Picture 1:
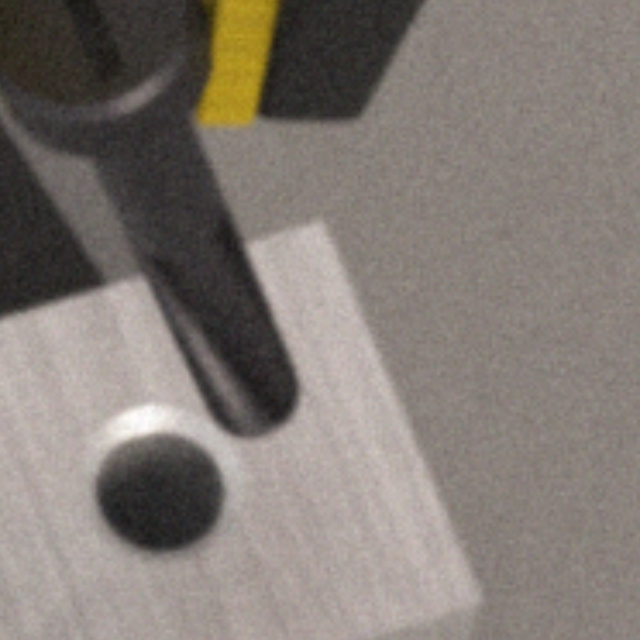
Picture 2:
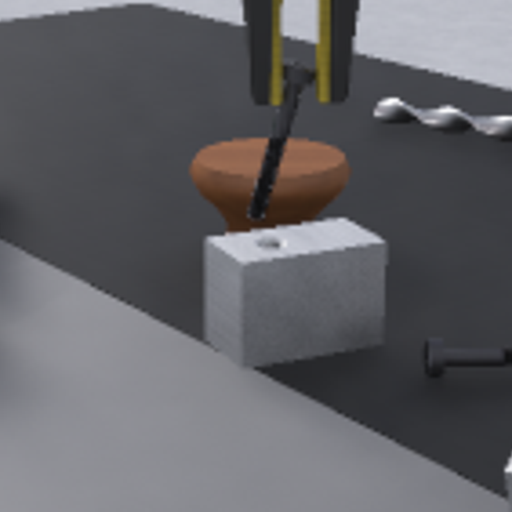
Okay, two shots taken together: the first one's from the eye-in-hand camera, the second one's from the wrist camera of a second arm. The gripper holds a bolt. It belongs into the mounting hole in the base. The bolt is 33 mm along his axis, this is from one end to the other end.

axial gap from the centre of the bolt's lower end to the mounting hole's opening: 6.3 mm

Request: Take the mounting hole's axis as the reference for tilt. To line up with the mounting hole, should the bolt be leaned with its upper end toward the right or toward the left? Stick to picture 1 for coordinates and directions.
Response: Its upper end should be leaned toward the right.

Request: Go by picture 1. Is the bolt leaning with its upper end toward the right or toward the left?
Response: Its upper end is leaning toward the left.
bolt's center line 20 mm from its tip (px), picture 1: (160, 183)
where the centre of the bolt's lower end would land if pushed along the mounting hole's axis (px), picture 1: (239, 454)
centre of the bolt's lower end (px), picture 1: (254, 396)

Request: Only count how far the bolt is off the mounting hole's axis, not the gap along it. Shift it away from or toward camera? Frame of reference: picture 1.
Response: Toward

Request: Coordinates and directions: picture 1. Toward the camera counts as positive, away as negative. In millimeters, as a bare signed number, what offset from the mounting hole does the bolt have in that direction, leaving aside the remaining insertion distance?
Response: -2.1
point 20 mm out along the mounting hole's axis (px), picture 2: (271, 150)
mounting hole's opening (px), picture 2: (270, 243)
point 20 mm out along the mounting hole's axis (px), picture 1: (203, 286)
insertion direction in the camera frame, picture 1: [-0.01, 0.39, 0.92]
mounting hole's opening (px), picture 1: (161, 484)
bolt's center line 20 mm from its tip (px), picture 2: (282, 126)
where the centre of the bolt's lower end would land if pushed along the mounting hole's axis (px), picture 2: (255, 245)
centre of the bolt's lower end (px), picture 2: (255, 217)
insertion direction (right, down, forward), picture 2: [0.02, 0.94, 0.34]

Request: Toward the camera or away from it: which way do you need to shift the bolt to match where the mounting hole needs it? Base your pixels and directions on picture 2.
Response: Away

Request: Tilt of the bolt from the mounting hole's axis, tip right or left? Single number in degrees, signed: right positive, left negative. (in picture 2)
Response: -15.3

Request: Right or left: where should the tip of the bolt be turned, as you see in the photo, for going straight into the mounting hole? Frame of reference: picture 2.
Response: right
